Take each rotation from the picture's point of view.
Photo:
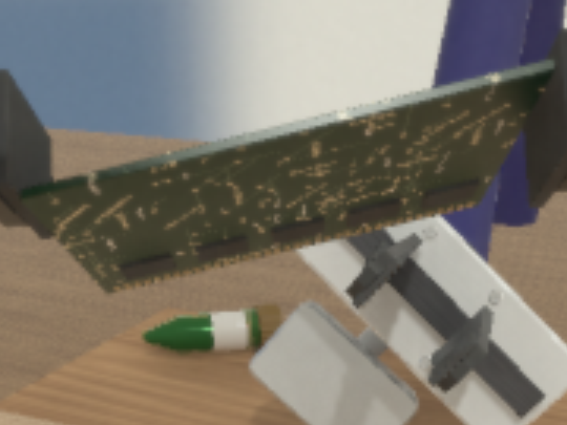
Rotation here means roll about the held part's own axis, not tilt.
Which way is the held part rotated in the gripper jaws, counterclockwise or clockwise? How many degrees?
10.0 deg counterclockwise

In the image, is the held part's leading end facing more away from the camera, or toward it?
Away
